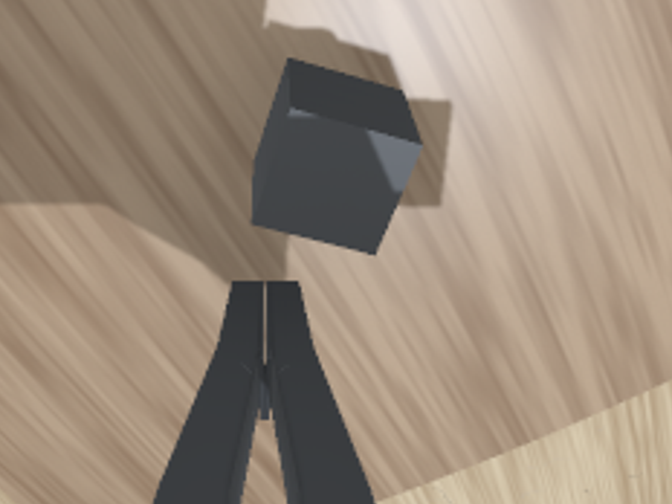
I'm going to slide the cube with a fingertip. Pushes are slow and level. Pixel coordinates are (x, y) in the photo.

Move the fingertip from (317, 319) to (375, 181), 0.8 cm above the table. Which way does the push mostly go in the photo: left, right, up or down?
up

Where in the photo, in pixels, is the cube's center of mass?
(331, 154)

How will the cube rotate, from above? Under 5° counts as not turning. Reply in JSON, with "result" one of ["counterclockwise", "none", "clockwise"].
{"result": "counterclockwise"}
